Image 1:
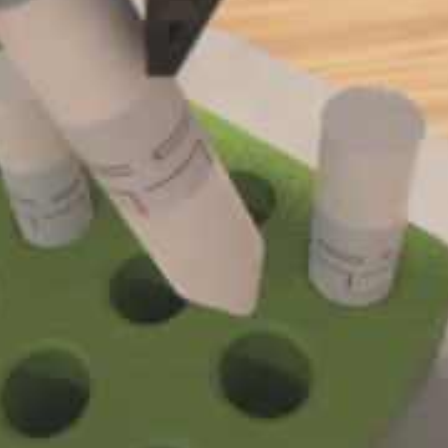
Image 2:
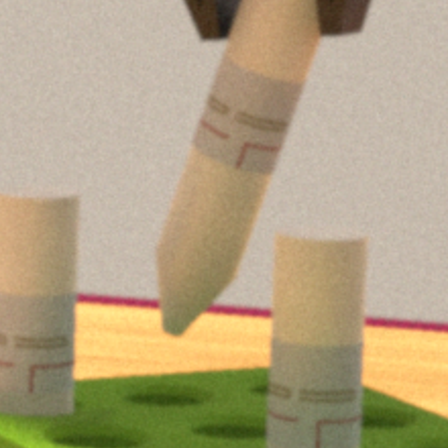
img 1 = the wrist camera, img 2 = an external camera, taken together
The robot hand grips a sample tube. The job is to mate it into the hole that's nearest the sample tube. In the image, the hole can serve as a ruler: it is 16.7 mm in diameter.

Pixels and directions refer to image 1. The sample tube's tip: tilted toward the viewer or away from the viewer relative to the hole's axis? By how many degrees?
Toward, 1 degree
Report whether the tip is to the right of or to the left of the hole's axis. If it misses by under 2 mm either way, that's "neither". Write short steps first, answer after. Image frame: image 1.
Tip at x=244, y=305, hole at x=264, y=368
Gap along the axis ≈ 13.3 mm
Pushed straight in, it lands at x=245, y=344
Its miss has a component of 19.6 px to the left
Scale that way ≈ 5.62 px/mm
Offset = 19.6 / 5.62 = 3.5 mm
Final answer: Left
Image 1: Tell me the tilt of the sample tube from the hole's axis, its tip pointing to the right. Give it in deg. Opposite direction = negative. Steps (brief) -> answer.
Tip at x=244, y=305
50 mm back along its center line: x=119, y=105
If it were straight, that would be at x=240, y=93
The difference has a component of 122.1 px to the left
At about 7.78 px/mm, that's 122.1 / 7.78 = 15.7 mm
Its top leans asin(15.7 / 50) = 18° that way, so its tip points to the right
Final answer: +18
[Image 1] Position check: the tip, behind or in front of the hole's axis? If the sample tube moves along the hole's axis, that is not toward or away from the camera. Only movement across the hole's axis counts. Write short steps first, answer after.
Image 1: tip at x=244, y=305, hole at x=264, y=368
Image 2: tip at x=171, y=332, hole at x=162, y=394
Let g be the gap along the axis, d the offset away from image 1's camera, and s the offset to the right in image 1
s ≈ -3.5 mm
In image 1 it looks 10.0 mm out along the axis: 0.45 g + 0.89 d + 0.02 s = 10.0
In image 2 it looks 11.9 mm out along the axis: 0.98 g - 0.19 d + 0.09 s = 11.9
Solving: g = 13.3 mm, d = 4.6 mm
Final answer: Behind
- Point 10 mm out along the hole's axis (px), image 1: x=265, y=340
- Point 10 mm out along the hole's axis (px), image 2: x=164, y=343
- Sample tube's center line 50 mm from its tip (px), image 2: x=256, y=90
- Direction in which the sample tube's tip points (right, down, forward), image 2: [-0.29, 0.92, 0.25]
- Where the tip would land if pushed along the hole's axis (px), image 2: x=169, y=401
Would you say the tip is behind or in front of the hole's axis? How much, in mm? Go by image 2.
In front, 5.6 mm
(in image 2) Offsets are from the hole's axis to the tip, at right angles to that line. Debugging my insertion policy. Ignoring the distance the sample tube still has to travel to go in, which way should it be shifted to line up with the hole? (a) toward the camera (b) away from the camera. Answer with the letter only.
b
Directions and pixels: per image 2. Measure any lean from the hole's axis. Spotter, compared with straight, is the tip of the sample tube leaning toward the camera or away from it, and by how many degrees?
Away from the camera, 8°
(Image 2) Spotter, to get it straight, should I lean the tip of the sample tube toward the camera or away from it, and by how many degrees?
Toward the camera, 8°
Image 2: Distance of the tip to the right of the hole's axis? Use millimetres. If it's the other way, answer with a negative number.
+1.3
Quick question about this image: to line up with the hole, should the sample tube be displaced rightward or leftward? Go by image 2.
It should be displaced leftward.
